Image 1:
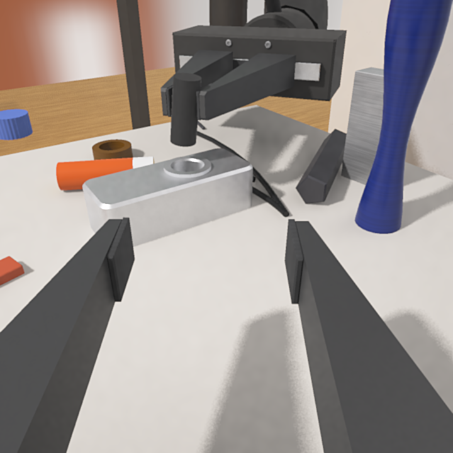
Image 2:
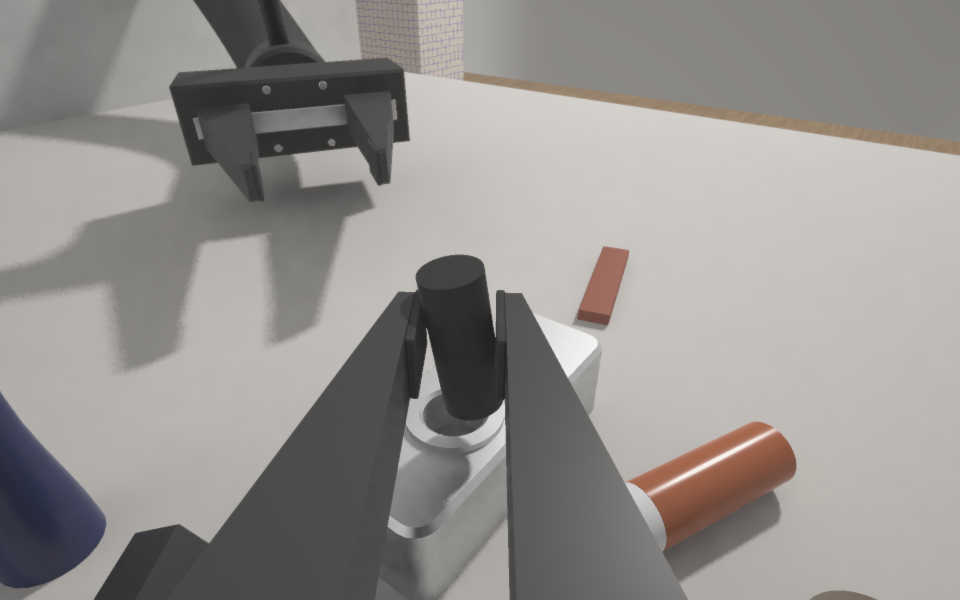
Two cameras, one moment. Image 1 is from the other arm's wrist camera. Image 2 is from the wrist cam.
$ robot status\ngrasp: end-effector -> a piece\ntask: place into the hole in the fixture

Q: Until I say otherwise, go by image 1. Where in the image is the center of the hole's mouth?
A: [187, 164]

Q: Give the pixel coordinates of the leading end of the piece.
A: [183, 141]

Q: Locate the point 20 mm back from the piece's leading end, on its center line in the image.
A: [185, 111]

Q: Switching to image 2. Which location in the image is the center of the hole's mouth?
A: [454, 410]

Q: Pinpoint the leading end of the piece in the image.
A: [474, 398]

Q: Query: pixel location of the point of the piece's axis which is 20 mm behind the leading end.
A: [463, 342]

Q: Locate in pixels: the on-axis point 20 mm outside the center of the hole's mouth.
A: [452, 358]

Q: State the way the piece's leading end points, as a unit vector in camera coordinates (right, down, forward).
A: [0.14, 0.84, 0.52]

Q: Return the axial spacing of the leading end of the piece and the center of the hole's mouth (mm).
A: 12.3 mm

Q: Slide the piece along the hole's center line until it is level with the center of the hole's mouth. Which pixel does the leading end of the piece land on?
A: [474, 430]

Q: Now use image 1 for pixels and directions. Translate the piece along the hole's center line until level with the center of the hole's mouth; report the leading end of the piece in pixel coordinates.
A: [184, 158]

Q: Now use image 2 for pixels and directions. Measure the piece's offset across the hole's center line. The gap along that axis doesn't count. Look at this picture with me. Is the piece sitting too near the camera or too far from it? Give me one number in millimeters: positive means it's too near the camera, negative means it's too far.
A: +8.7 mm

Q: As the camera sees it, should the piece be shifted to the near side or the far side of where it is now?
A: the far side

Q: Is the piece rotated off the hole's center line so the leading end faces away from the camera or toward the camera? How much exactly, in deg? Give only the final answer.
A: 0°

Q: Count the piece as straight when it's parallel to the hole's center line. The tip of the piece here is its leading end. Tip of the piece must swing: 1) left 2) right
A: 1

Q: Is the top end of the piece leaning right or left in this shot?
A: Left.
